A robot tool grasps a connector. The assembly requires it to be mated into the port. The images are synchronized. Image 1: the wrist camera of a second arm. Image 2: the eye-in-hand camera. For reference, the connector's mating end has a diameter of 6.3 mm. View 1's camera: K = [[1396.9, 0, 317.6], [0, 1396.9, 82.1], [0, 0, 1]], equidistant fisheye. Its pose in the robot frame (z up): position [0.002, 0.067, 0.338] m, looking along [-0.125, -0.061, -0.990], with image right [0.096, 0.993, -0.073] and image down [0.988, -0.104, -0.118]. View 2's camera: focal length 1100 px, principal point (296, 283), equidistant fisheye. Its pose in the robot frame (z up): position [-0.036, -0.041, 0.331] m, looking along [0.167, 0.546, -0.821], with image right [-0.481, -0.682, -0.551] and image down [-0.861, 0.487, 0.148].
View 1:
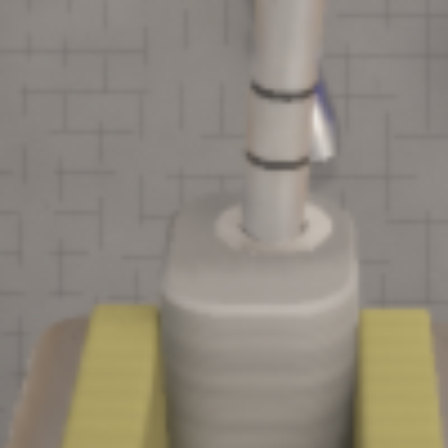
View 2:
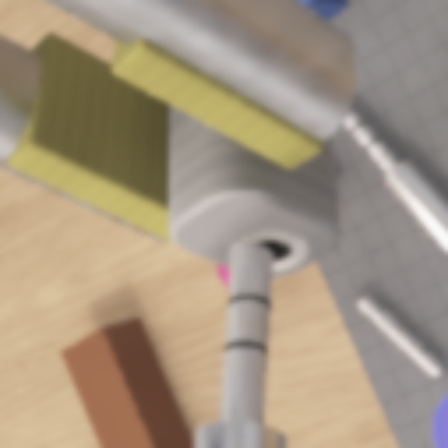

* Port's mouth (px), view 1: (273, 225)
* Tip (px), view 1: (271, 231)
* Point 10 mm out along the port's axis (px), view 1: (273, 138)
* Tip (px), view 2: (253, 250)
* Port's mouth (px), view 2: (269, 251)
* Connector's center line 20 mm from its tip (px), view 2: (245, 371)
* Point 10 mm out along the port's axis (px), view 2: (272, 309)
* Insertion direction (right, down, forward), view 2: [-0.06, -0.88, 0.47]
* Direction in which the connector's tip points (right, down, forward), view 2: [0.04, -0.88, 0.47]
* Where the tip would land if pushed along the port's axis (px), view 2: (253, 244)
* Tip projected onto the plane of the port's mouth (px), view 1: (271, 242)
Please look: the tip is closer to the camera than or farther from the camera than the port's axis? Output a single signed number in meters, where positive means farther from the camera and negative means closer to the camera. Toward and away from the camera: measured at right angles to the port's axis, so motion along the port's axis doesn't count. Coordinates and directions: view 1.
-0.004
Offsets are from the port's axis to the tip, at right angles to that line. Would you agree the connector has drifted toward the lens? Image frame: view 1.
Yes
